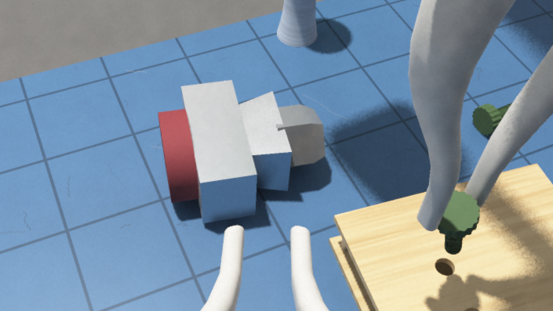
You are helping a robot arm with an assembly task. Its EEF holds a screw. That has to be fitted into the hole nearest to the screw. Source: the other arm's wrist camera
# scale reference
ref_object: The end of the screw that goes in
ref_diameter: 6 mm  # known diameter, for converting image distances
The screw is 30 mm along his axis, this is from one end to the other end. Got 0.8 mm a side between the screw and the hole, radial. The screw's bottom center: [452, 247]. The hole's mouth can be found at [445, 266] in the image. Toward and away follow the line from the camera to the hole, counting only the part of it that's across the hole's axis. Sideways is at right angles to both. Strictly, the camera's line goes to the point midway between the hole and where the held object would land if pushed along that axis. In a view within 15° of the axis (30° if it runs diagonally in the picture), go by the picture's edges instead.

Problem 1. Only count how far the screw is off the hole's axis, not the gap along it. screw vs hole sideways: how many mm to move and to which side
1 mm, right
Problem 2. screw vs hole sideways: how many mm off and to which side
1 mm, left
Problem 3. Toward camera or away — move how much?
4 mm away from the camera.
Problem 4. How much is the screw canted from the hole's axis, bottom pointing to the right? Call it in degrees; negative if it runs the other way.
8
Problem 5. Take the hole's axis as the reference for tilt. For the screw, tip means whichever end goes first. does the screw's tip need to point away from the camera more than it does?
no
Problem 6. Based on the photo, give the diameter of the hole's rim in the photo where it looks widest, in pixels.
21 px
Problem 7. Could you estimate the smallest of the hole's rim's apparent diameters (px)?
16 px
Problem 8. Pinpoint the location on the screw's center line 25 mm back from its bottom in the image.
[455, 217]
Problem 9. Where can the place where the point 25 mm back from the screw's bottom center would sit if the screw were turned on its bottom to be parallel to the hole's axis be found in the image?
[473, 206]
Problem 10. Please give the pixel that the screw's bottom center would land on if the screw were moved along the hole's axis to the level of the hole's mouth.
[439, 274]
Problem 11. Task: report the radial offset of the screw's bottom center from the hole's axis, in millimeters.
4 mm
